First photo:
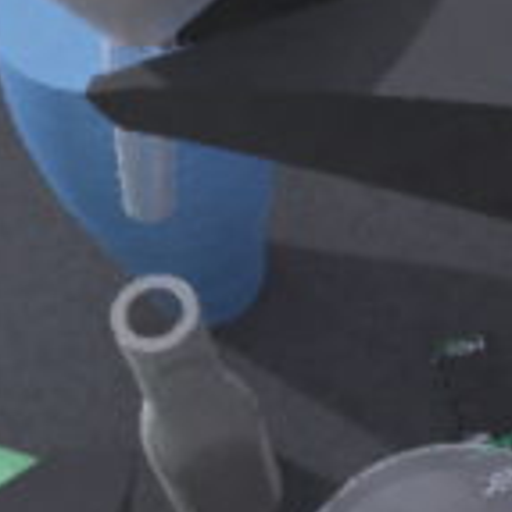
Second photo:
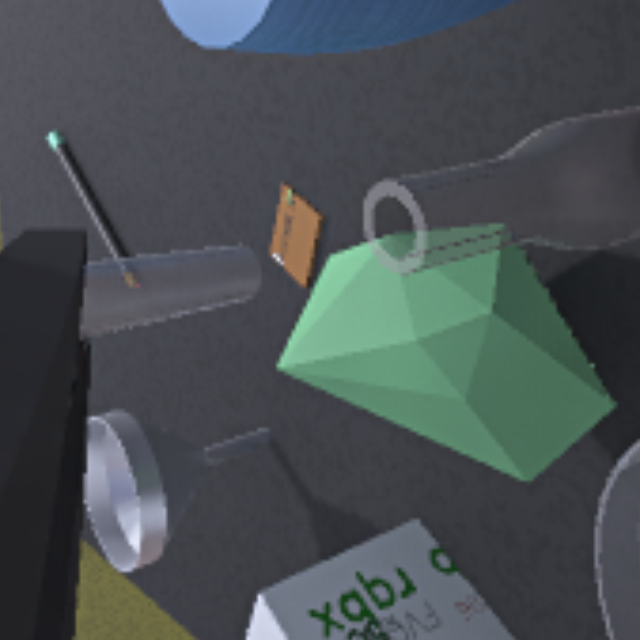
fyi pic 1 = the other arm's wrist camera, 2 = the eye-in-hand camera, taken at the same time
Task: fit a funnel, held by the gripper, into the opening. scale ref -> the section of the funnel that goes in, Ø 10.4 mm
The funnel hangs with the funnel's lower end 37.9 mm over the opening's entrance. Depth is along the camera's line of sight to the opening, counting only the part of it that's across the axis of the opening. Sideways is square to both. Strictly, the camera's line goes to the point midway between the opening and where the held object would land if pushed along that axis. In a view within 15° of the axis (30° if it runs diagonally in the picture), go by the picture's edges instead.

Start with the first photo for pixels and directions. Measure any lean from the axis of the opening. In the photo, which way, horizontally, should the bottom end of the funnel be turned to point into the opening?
Right

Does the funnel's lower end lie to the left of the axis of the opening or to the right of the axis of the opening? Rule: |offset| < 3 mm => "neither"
right

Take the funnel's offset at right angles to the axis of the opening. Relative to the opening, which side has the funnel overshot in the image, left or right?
Right

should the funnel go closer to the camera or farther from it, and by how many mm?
farther from the camera, 3.3 mm

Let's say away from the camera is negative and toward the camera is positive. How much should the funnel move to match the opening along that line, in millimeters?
-3.3 mm
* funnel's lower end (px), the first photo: (149, 203)
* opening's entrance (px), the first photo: (154, 312)
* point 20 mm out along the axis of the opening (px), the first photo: (131, 258)
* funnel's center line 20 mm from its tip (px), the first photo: (144, 122)
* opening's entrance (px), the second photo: (393, 227)
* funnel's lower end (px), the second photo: (243, 272)
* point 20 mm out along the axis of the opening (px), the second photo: (307, 247)
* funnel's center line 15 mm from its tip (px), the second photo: (166, 285)
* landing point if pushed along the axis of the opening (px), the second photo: (420, 229)
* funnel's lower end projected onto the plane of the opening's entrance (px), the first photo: (189, 314)
